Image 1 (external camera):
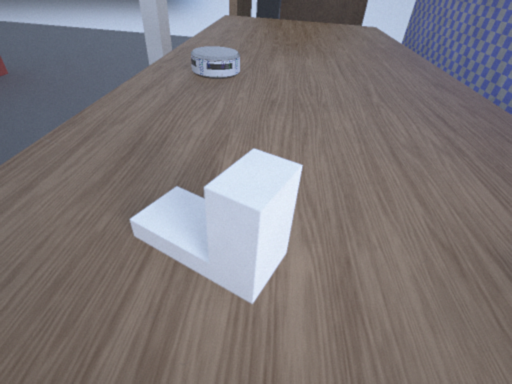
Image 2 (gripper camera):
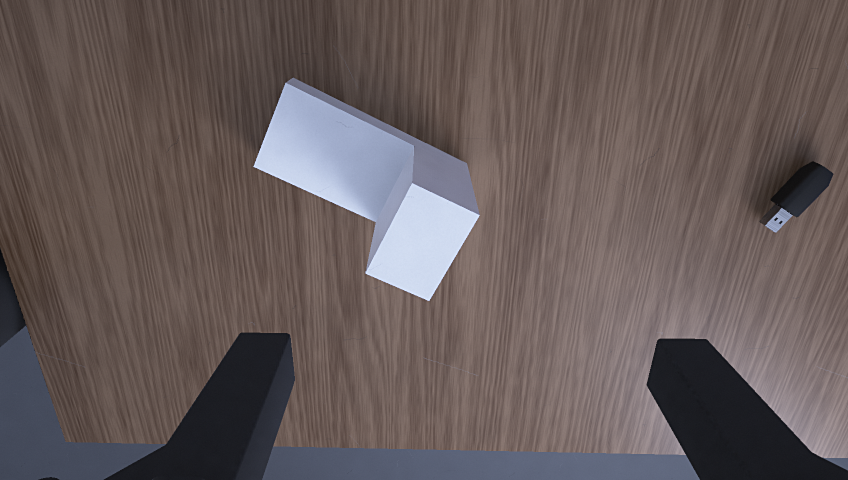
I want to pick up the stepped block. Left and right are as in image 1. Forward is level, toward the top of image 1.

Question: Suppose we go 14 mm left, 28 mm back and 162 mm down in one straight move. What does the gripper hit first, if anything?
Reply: Nothing
